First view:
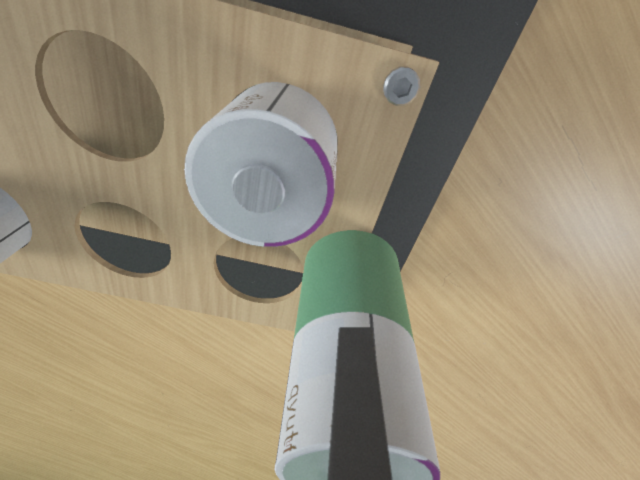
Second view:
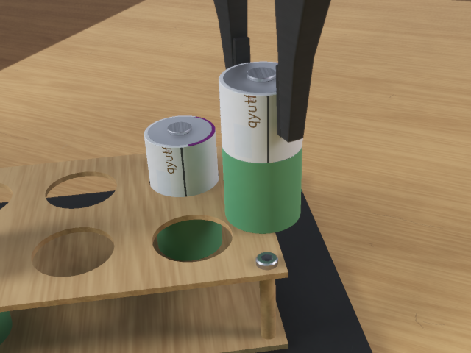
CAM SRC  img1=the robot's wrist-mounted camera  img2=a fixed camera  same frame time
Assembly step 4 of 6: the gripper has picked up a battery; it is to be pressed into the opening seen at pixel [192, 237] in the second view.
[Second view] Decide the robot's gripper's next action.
Shift the battery 24.1 mm left and 11.8 mm towards the camera. Then slide it straight in.
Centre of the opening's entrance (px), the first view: (258, 271)
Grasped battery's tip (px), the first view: (350, 266)
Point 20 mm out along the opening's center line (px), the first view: (241, 326)
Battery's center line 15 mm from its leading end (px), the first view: (351, 308)
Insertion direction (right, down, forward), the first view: [0.06, -0.58, 0.81]
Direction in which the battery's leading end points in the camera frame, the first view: [0.06, -0.60, 0.80]
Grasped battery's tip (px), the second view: (262, 211)
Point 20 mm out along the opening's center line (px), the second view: (187, 185)
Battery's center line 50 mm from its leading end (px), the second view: (261, 76)
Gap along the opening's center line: 0.4 mm
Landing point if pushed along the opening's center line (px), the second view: (262, 213)
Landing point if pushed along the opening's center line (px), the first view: (350, 265)

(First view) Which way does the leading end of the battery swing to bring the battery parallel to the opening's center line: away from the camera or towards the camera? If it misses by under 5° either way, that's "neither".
neither
